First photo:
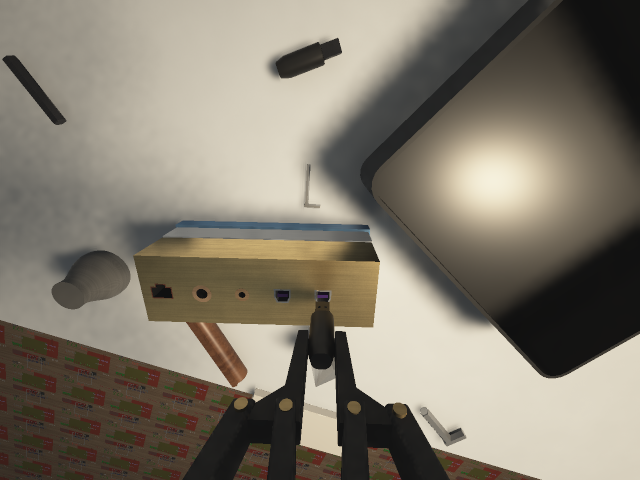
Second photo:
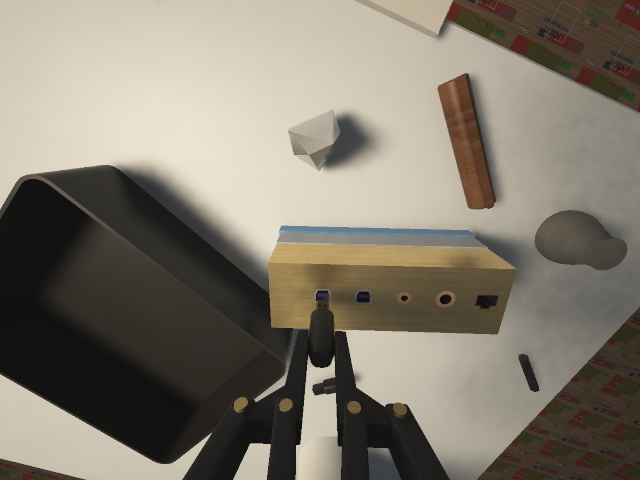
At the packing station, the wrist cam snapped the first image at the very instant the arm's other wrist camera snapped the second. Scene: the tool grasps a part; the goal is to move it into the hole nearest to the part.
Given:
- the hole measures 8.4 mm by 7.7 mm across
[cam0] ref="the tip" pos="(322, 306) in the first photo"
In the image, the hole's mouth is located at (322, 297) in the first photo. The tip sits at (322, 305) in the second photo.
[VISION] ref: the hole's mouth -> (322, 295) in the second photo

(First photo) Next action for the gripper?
It's lined up and straight, so guide it straight in.
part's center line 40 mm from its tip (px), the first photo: (321, 358)
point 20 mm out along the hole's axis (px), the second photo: (322, 315)
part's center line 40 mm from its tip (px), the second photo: (321, 356)
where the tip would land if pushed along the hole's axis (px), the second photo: (322, 295)
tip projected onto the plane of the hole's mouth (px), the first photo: (322, 297)
